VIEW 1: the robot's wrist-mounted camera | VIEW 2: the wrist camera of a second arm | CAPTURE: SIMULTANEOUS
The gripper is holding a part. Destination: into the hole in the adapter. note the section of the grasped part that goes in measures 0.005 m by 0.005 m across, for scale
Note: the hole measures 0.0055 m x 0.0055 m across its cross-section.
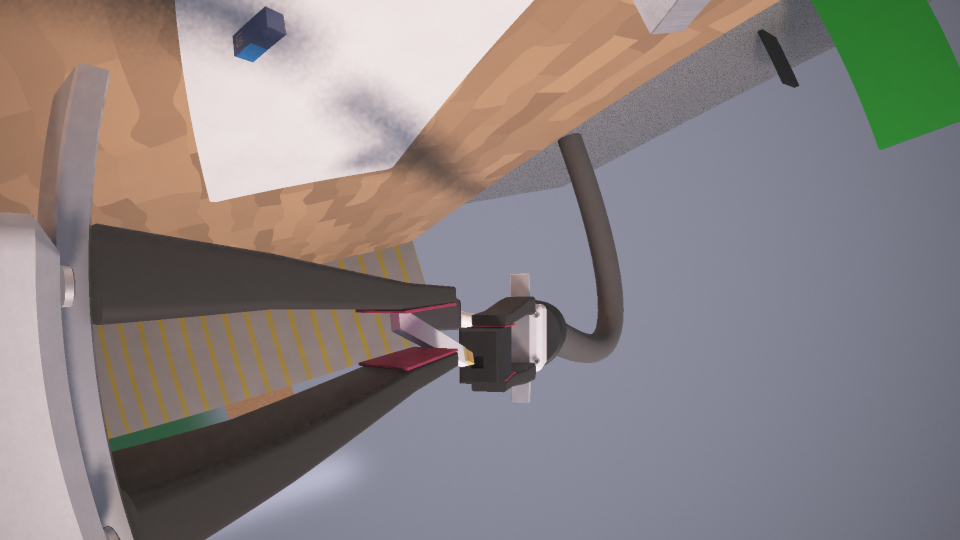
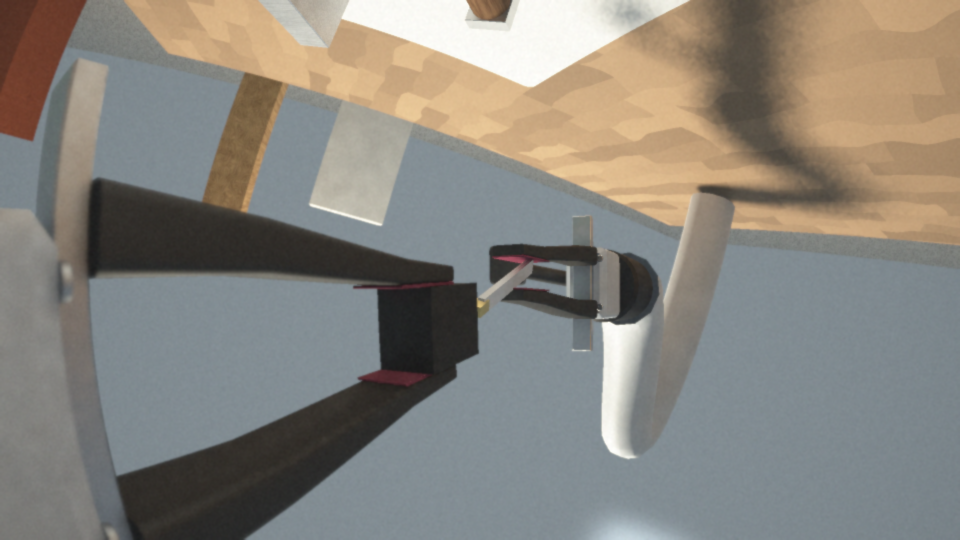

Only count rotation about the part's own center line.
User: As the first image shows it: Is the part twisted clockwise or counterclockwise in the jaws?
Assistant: counterclockwise
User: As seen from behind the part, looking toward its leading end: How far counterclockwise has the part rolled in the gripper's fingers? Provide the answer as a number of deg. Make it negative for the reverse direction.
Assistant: 16
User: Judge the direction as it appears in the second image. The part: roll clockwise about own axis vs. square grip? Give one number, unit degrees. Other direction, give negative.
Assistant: 16
